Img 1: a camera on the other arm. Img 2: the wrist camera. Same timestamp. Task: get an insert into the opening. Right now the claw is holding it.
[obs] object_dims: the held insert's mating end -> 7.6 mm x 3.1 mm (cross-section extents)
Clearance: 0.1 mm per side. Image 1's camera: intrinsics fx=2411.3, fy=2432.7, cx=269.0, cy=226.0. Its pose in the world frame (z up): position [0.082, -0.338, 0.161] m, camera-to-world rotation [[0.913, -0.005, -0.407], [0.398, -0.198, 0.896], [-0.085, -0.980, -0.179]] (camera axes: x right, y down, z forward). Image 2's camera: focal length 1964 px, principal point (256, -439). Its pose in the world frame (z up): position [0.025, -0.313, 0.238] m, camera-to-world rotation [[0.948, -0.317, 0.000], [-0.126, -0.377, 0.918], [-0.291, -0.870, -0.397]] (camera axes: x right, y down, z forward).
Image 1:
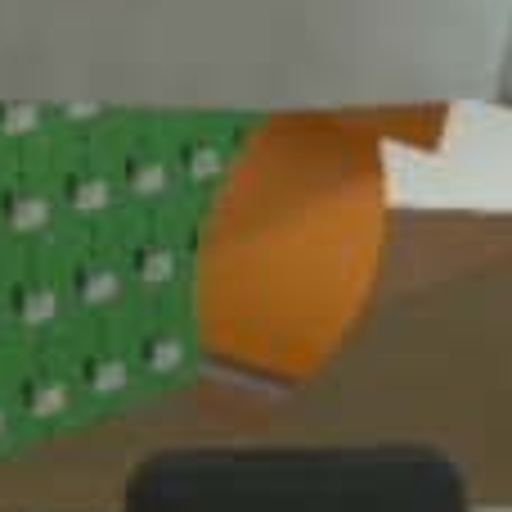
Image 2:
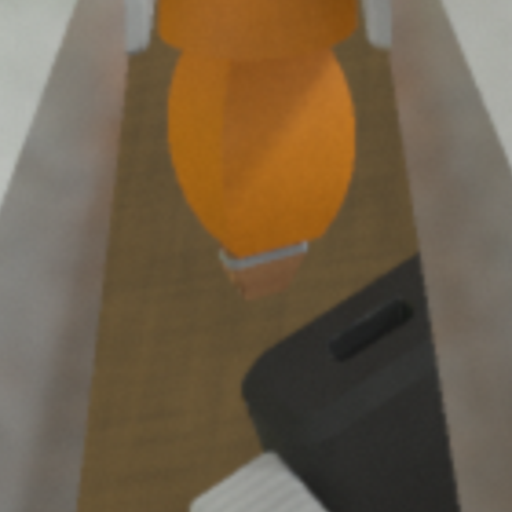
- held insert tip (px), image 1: (229, 427)
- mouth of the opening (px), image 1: (286, 455)
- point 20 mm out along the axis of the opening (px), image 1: (280, 171)
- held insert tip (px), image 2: (263, 291)
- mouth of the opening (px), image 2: (370, 328)
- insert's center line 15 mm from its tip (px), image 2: (260, 127)
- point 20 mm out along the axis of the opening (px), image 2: (298, 125)
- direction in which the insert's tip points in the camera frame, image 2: [0.02, 0.99, 0.11]
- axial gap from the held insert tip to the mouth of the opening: 0.8 mm
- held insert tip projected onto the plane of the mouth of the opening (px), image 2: (266, 298)
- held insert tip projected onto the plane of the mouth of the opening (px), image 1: (229, 437)
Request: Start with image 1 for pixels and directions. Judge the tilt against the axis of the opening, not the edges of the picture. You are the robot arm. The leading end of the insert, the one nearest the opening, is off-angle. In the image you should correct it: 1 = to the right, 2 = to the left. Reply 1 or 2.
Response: 1
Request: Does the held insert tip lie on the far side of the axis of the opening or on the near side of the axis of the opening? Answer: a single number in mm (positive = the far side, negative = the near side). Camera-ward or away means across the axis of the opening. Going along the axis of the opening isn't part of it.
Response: 11.4
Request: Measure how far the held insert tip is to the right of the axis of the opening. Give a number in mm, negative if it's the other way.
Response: -4.1
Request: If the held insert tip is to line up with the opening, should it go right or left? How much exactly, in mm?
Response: 4.1 mm right
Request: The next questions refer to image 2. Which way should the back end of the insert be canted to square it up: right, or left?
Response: It should be canted left.
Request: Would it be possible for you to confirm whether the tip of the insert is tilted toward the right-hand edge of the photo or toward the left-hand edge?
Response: It is tilted toward the left-hand edge.
